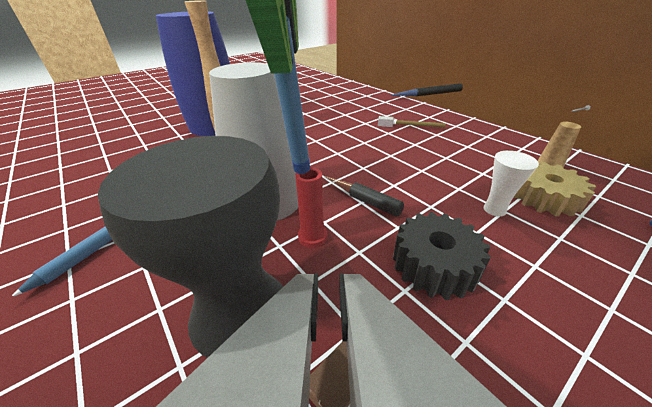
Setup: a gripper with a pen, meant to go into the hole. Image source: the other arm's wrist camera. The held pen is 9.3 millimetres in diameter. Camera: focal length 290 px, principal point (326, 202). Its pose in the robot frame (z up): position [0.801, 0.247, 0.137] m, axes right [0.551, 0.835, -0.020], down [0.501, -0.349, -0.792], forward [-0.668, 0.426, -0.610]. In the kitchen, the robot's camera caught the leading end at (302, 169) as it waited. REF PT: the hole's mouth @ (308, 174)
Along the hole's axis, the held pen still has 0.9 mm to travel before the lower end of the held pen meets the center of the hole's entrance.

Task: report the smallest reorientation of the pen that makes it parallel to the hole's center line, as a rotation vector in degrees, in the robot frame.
[-9, -9, 0]
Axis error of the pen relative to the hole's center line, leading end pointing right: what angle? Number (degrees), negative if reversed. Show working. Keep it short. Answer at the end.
Leading end at (302, 169)
50 mm back along its center line: (287, 82)
If it were straight, that would be at (294, 73)
The difference has a component of 7.6 px left
At about 2.31 px/mm, that's 7.6 / 2.31 = 3.3 mm
Its top leans asin(3.3 / 50) = 4° that way, so its leading end points right
So: 4
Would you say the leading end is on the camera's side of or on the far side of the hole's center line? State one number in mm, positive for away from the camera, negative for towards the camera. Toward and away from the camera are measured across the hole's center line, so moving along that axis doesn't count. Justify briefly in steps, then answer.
Leading end at (302, 169), hole at (308, 174)
Gap along the axis ≈ 0.9 mm
Pushed straight in, it lands at (302, 170)
Its miss has a component of 3.7 px away from the camera
Scale that way ≈ 0.95 px/mm
Offset = 3.7 / 0.95 = 3.9 mm
So: 3.9
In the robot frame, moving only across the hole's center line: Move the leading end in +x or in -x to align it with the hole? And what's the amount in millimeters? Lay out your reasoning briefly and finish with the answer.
Move right ≈ 3.3 mm, along [0.47, 0.88, 0.00]
Move away from the camera ≈ -3.8 mm, along [-0.88, 0.47, 0.00]
x: 3.3 × 0.47 + -3.8 × -0.88 = 4.9 mm
So: +x, 4.9 mm
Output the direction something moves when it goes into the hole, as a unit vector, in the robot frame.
[0.00, 0.00, -1.00]
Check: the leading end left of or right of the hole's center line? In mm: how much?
Left, 3.3 mm
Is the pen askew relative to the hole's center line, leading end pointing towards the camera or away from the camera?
Away
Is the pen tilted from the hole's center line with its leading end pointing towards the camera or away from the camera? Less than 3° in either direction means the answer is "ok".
Away
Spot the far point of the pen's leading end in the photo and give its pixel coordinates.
(301, 164)
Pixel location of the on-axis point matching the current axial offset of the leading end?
(308, 172)
